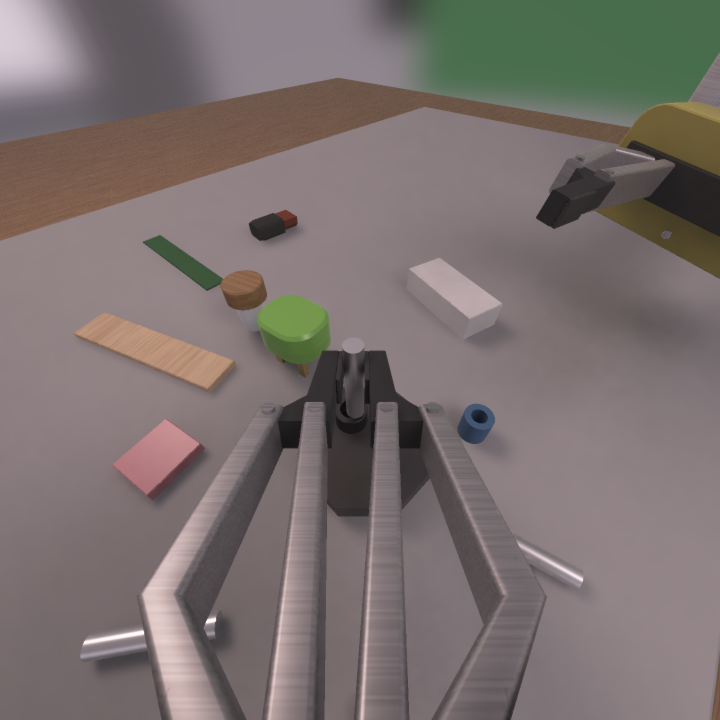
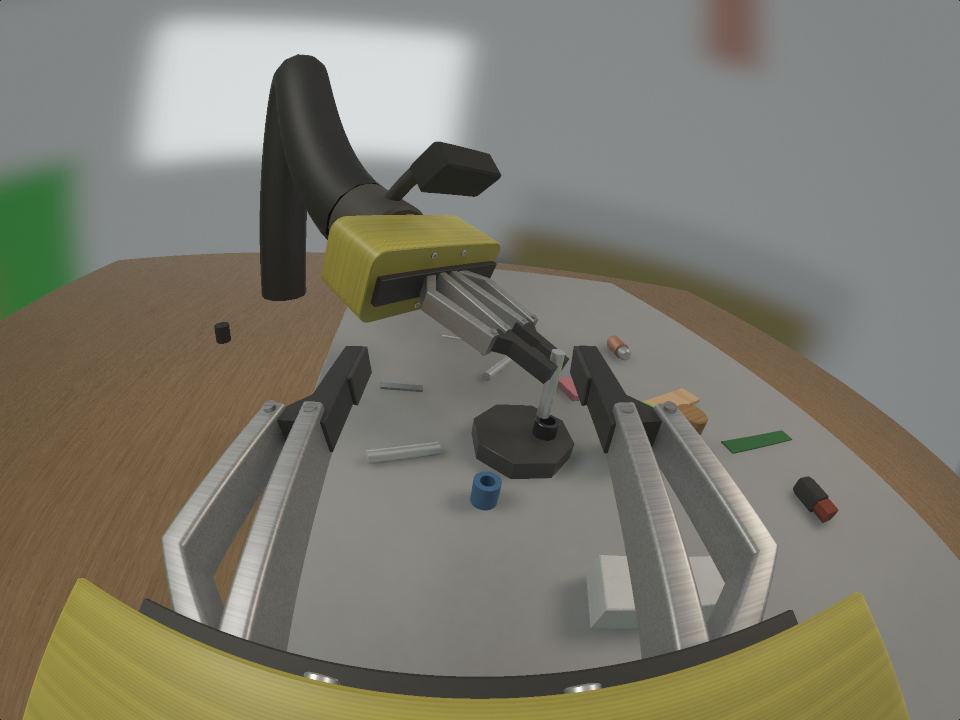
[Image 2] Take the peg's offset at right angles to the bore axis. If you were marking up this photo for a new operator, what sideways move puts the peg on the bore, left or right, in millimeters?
Right, 4 mm
